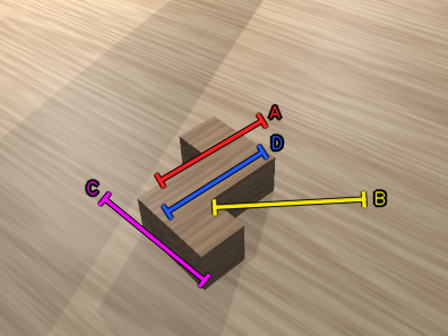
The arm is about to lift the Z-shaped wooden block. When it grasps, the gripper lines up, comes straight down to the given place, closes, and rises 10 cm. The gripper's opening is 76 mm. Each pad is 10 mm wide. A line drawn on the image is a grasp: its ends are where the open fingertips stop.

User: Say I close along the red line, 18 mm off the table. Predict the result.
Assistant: It's held firmly, and lifts cleanly.
